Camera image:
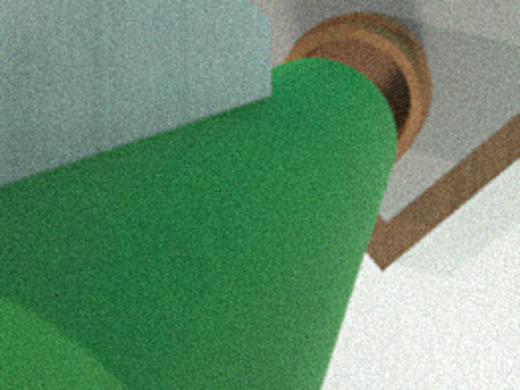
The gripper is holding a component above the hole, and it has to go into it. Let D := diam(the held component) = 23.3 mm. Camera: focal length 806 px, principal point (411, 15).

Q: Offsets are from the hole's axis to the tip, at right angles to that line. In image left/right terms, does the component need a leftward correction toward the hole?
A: No

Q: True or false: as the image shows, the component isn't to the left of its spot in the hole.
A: False

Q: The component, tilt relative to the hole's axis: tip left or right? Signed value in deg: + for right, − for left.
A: 2.3

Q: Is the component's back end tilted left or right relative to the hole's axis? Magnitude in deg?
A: left, 2.3 degrees

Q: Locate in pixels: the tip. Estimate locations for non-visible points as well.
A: (313, 141)

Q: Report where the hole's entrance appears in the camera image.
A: (347, 103)

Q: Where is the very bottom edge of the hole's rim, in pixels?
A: (347, 167)

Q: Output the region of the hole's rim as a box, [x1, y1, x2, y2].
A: [283, 39, 411, 167]

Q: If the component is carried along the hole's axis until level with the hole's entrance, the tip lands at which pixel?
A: (340, 103)
